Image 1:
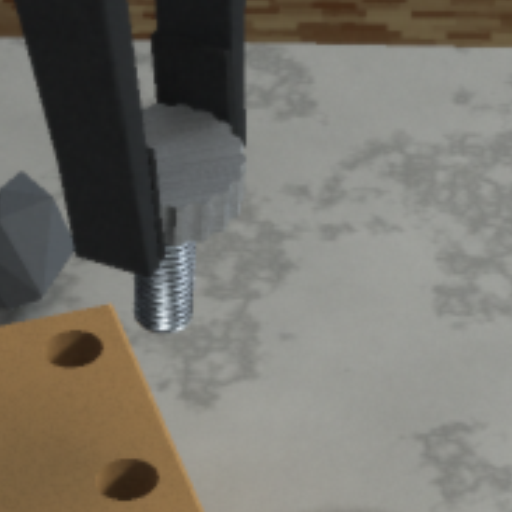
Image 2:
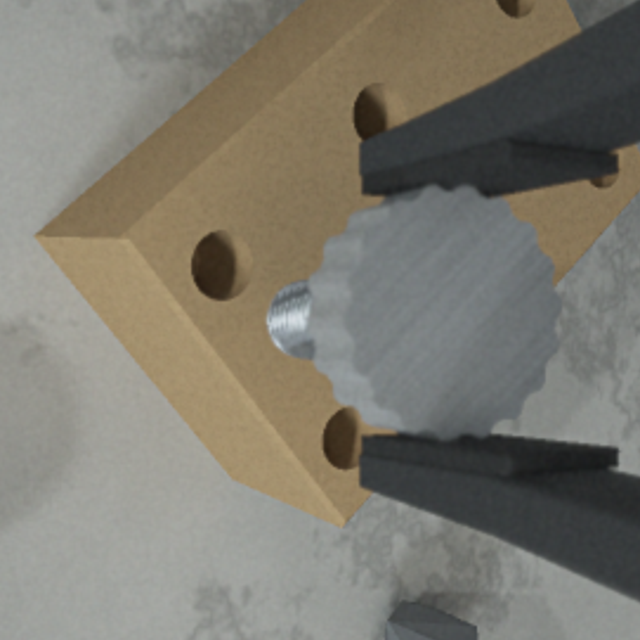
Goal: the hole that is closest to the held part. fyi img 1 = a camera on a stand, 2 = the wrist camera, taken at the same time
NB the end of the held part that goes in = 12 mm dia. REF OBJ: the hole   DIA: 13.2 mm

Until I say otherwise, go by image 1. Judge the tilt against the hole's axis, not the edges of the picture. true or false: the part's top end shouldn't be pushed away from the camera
false
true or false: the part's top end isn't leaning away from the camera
true
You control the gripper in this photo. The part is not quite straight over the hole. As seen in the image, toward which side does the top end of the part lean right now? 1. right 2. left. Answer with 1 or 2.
1
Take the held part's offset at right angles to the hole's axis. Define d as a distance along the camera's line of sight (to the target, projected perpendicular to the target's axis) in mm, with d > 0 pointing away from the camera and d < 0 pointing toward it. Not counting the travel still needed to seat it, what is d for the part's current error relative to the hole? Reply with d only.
2.1
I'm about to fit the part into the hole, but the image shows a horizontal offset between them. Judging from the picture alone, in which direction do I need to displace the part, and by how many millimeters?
Left, 10.1 mm.
